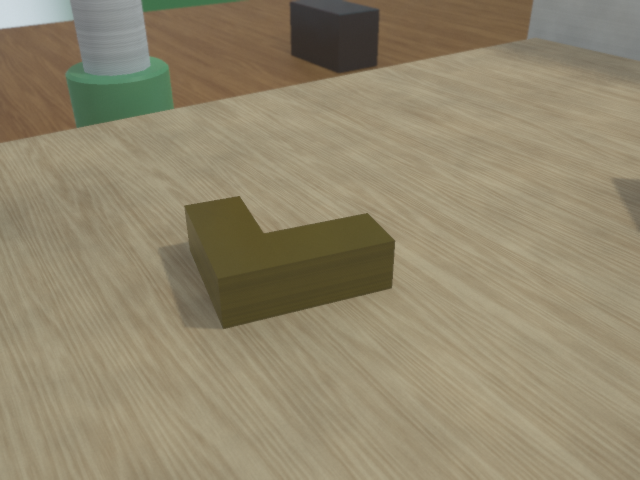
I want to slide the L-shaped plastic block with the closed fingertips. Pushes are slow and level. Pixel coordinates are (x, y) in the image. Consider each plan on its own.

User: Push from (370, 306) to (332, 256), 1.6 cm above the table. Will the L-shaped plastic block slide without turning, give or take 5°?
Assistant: No

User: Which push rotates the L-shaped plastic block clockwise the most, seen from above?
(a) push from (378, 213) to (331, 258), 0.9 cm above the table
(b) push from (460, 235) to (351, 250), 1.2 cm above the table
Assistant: (a)

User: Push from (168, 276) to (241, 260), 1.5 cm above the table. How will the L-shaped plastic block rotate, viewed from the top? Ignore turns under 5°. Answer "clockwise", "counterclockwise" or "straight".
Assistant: straight
